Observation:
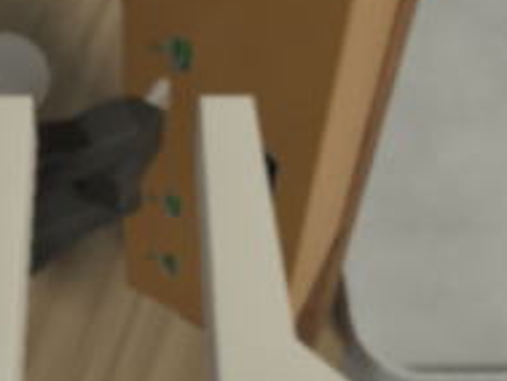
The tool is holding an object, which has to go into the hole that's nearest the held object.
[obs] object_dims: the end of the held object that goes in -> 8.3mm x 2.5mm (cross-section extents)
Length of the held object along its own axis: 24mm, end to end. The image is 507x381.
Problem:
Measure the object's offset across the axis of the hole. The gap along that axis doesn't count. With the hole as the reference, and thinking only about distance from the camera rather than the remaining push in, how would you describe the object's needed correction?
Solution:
Closer to the camera
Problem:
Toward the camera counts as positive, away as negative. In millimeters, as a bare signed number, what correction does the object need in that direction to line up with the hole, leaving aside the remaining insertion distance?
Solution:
3.8
